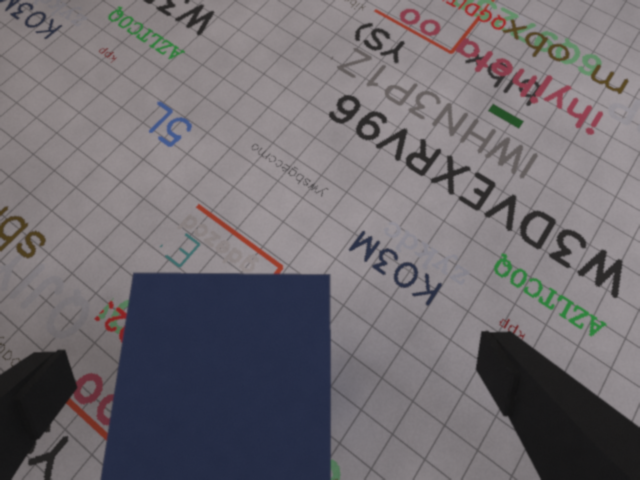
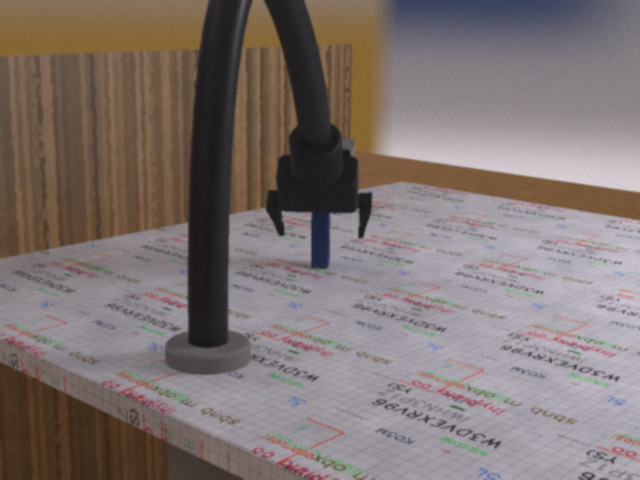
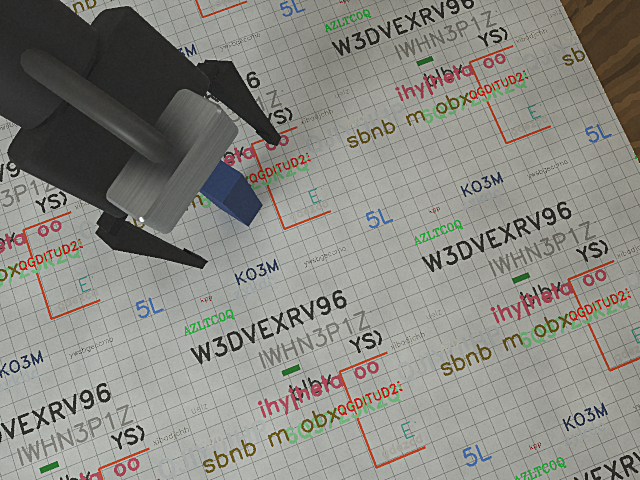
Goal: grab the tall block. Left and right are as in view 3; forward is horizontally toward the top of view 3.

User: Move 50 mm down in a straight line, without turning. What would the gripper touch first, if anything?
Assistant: The table
